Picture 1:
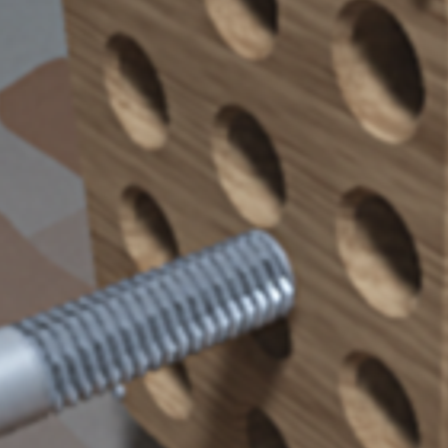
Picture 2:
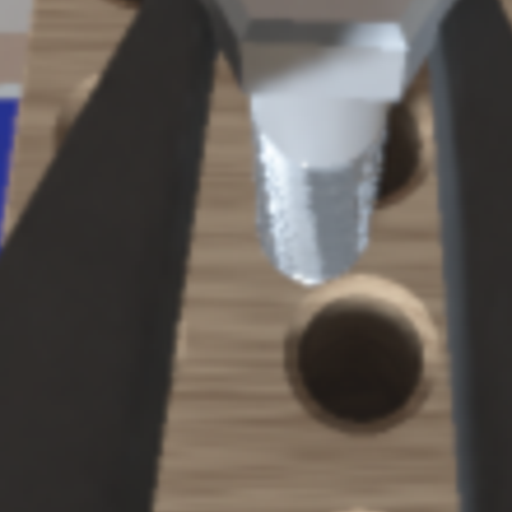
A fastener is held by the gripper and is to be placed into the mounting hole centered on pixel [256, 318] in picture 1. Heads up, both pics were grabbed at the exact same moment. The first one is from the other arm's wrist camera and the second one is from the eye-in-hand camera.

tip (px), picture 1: (269, 272)
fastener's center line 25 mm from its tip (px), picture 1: (143, 323)
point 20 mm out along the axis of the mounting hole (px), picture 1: (161, 360)
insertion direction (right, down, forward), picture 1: [0.77, -0.38, 0.51]
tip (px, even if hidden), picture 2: (313, 228)
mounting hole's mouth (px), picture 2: (364, 139)
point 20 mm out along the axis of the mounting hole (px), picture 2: (369, 86)
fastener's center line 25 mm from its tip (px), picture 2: (316, 167)
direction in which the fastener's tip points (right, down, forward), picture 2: [-0.05, 0.51, 0.86]
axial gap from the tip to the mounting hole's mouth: 1 mm
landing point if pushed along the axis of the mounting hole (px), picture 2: (313, 231)
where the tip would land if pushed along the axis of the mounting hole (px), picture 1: (276, 269)

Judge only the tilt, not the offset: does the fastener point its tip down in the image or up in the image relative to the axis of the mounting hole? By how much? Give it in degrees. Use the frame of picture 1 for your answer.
0°

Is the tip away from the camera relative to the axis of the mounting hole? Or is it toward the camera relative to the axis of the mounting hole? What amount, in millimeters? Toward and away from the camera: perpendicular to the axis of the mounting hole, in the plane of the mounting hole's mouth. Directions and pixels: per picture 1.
14 mm toward

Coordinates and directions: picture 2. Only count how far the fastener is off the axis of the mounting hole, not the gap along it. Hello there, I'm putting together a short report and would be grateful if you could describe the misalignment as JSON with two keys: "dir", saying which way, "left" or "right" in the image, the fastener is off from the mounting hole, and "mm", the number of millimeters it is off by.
{"dir": "left", "mm": 6}

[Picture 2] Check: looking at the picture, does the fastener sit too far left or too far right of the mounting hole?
Too far left

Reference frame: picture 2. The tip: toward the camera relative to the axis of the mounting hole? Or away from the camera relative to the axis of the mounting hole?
toward

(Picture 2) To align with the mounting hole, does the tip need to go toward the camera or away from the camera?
away

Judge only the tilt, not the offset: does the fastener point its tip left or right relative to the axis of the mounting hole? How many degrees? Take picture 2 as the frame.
0°
